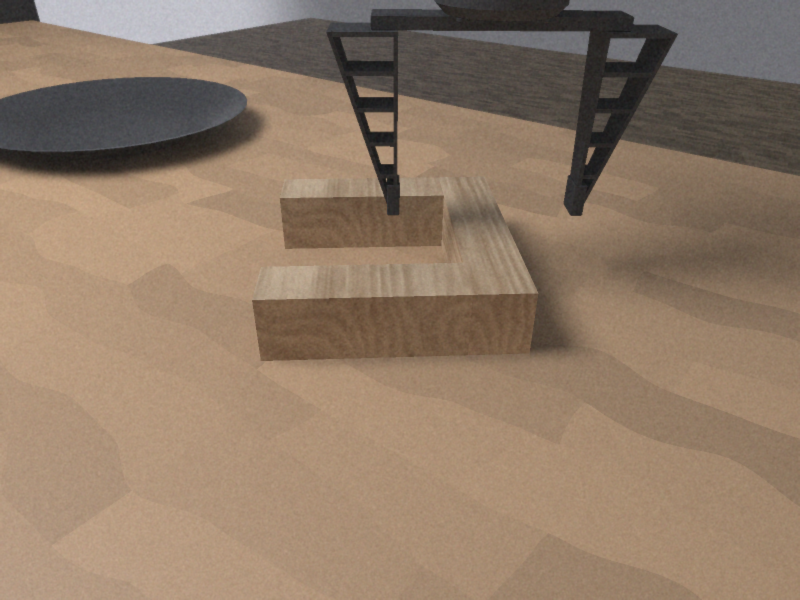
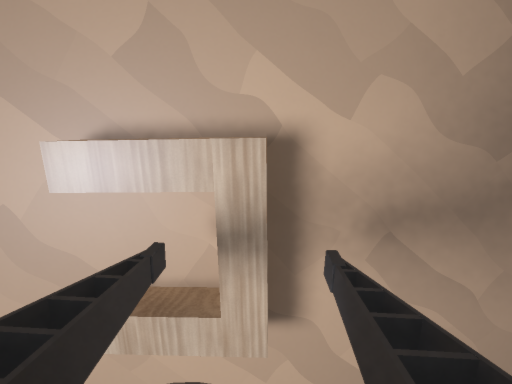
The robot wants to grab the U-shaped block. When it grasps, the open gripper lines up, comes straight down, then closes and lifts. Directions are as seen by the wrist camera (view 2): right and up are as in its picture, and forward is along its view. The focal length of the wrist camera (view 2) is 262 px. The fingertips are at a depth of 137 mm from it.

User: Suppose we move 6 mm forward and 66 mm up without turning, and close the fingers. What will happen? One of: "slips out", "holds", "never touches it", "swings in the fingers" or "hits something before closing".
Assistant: hits something before closing
